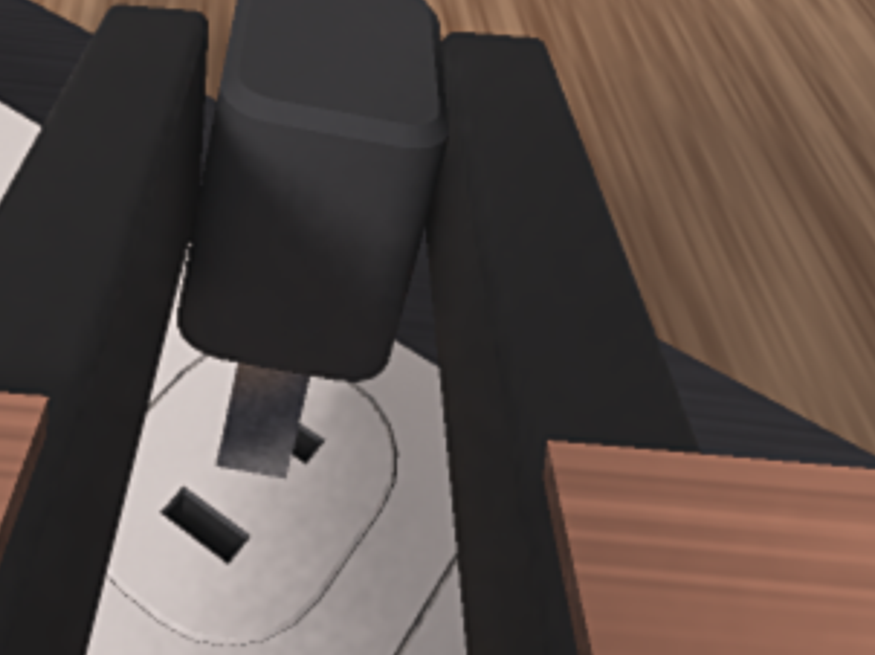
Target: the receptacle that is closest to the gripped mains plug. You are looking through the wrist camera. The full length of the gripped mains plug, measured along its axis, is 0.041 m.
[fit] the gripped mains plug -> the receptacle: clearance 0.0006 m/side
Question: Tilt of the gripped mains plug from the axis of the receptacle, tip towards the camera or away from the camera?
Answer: Towards
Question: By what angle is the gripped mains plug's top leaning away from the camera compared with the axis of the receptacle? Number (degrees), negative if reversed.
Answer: 6
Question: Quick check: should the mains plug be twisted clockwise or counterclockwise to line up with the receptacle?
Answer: clockwise
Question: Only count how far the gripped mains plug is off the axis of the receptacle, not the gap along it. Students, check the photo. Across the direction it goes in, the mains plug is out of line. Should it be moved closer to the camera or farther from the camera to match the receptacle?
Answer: Farther
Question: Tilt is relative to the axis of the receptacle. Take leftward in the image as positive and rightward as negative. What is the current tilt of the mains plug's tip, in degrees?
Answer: 6°
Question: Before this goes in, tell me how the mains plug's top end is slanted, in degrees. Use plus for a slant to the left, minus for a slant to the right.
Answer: -6°
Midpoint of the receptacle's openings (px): (245, 475)
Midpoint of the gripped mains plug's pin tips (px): (256, 411)
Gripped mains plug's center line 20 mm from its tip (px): (295, 238)
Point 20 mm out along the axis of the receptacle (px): (257, 332)
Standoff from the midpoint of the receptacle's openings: 12.1 mm
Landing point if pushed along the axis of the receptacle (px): (249, 495)
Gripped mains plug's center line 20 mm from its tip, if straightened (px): (270, 254)
